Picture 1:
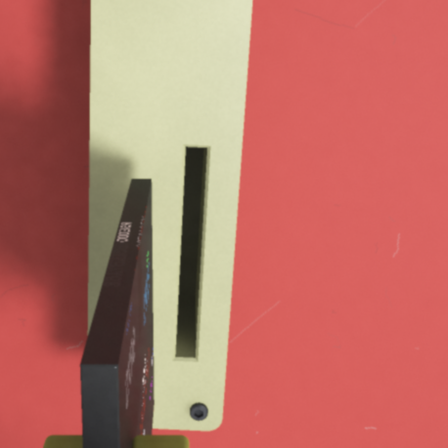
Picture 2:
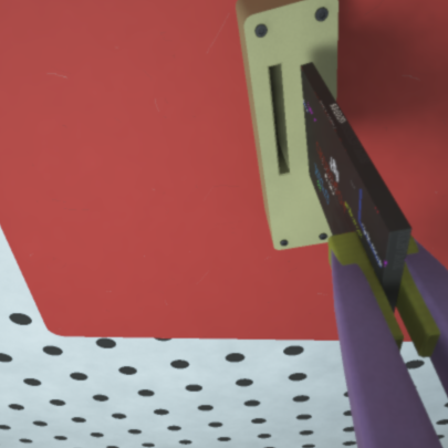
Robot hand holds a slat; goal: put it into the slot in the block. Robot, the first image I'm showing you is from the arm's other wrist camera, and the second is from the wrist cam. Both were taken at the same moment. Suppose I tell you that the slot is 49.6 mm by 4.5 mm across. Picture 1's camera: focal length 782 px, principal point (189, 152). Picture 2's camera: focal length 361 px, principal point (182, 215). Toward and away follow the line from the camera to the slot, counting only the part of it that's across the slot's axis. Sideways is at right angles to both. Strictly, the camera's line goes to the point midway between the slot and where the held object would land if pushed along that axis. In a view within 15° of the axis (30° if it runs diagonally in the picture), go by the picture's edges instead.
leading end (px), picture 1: (143, 295)
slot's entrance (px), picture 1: (190, 258)
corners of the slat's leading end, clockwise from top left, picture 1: (131, 178), (151, 178), (154, 404), (135, 404)
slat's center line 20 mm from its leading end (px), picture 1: (137, 340)
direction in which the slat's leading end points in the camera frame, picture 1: [0.00, -0.23, 0.97]
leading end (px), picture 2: (310, 125)
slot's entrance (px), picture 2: (280, 125)
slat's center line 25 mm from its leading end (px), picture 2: (329, 166)
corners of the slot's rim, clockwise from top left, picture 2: (269, 67), (281, 64), (290, 173), (280, 175)
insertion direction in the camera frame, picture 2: [0.02, -0.66, 0.75]
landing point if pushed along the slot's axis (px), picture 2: (303, 112)
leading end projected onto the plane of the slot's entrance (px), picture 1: (146, 271)
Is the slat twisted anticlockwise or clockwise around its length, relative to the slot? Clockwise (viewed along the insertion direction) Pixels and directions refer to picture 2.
anticlockwise
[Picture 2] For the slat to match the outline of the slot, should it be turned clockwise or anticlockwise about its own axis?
clockwise
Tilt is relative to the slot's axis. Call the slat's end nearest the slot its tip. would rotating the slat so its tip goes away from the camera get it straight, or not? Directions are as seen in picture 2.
yes
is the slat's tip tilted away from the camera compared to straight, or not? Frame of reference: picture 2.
no
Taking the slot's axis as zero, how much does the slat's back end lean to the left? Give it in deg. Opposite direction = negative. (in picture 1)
0
